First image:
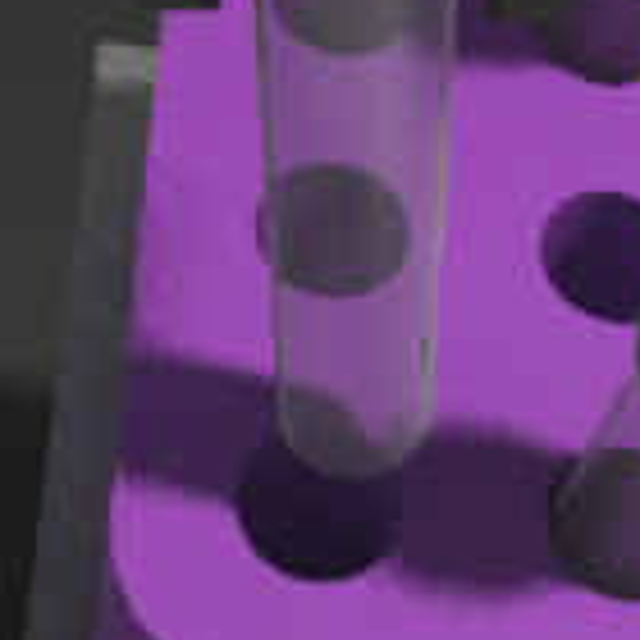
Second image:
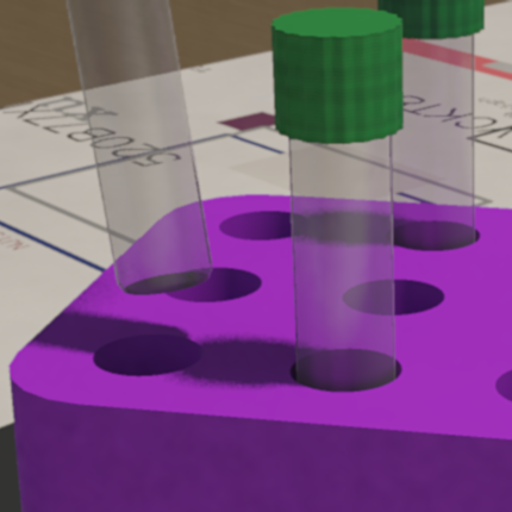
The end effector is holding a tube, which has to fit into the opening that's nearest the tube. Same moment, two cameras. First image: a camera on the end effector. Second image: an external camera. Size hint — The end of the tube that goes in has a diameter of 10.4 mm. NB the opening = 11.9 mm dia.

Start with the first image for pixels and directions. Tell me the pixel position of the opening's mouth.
(320, 501)
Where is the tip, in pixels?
(355, 415)
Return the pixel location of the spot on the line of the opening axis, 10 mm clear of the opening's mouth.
(340, 443)
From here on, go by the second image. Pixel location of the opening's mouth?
(148, 354)
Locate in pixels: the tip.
(166, 283)
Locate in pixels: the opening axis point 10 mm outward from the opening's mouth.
(142, 267)
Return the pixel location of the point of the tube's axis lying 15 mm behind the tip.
(142, 147)
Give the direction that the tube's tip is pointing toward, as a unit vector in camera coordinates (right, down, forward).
[0.13, 0.96, 0.24]
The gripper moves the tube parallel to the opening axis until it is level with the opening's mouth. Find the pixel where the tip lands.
(170, 343)
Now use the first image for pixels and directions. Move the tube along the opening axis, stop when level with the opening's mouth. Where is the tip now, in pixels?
(340, 457)
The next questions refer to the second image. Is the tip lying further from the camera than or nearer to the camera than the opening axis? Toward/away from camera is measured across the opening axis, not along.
Further
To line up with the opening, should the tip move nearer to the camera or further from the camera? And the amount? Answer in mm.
2.7 mm nearer
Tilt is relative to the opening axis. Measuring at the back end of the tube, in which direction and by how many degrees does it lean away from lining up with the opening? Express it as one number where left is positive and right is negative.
+6°
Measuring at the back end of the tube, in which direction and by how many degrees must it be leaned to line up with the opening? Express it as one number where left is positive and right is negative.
-6°
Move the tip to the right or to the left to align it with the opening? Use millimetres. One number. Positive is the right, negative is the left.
-2.4
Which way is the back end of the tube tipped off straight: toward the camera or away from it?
The back end is tipped away from the camera.
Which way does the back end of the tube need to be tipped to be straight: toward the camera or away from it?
The back end needs to be tipped toward the camera.
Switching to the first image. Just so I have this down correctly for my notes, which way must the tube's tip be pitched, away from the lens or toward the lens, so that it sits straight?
Away
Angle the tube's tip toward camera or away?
away
